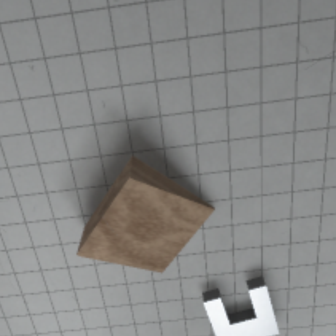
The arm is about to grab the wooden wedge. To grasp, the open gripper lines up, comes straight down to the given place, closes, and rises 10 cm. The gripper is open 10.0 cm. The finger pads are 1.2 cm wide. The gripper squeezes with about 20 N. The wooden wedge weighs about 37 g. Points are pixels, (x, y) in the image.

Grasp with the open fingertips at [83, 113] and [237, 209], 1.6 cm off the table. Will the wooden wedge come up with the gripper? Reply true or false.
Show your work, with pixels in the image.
Way in: clear.
Between the pads: nothing. They close 0.5 cm to the side of it.
Answer: false
